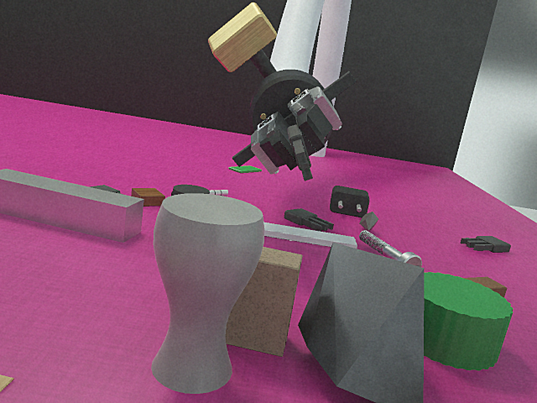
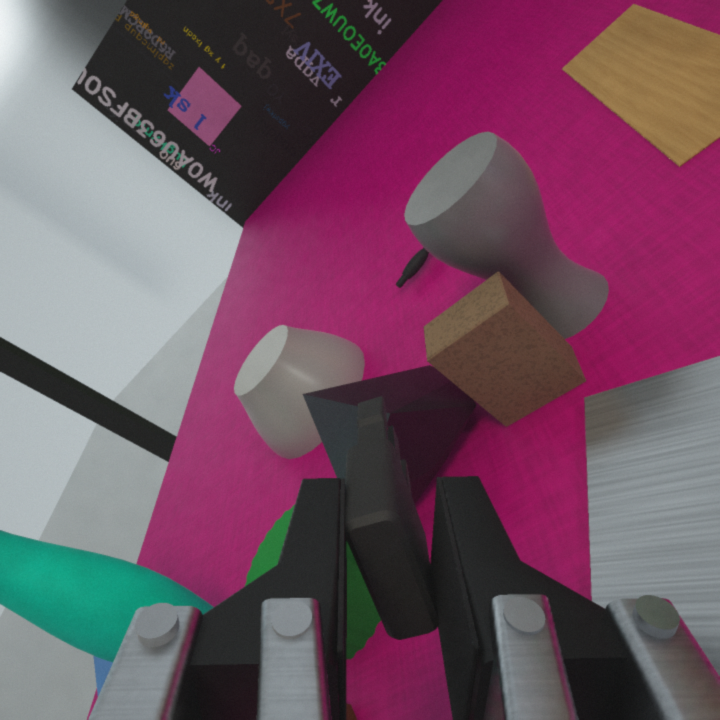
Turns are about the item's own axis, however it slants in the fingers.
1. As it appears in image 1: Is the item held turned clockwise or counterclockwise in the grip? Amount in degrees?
18.3° clockwise
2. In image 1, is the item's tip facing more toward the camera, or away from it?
toward
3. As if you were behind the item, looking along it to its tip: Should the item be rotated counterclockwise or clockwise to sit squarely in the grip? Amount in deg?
18.3° clockwise
